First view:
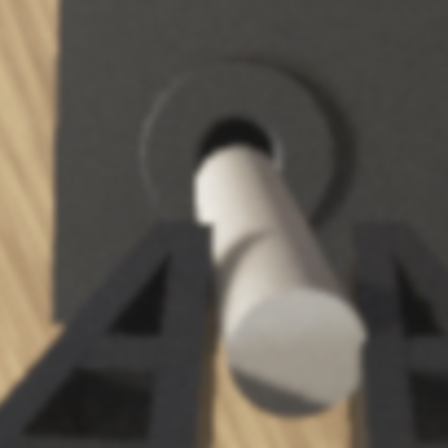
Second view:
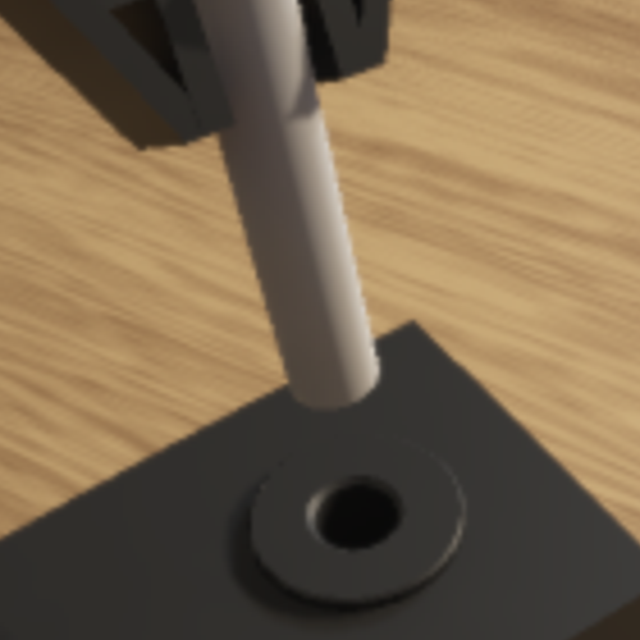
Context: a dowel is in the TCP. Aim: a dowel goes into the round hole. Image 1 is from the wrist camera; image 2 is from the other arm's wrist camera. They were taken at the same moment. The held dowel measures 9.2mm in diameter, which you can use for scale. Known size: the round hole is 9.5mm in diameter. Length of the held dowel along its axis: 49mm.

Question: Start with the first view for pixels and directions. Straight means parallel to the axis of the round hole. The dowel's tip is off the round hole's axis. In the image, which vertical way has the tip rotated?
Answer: Up

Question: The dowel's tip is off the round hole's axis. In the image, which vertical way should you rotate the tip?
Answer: Down

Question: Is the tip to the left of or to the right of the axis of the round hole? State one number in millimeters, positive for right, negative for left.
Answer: 0.1

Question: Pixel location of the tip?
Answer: (239, 190)

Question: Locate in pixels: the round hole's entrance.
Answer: (238, 156)

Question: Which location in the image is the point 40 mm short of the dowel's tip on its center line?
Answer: (281, 310)

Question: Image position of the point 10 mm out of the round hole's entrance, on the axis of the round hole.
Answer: (238, 170)

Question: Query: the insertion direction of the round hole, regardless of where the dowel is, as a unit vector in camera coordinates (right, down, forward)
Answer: [-0.06, 0.02, 1.00]

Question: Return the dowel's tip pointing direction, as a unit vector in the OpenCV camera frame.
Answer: [-0.13, -0.01, 0.99]

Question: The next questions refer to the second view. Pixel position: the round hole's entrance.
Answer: (355, 512)

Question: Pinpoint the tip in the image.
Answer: (333, 375)

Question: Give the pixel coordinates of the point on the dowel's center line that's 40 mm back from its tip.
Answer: (249, 46)

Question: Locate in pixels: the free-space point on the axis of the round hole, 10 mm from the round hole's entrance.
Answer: (346, 453)

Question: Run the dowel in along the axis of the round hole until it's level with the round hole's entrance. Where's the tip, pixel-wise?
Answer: (353, 512)

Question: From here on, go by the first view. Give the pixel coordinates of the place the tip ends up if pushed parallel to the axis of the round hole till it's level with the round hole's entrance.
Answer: (239, 157)

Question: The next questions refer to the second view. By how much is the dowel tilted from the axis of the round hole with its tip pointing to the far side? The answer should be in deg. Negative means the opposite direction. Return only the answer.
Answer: 1
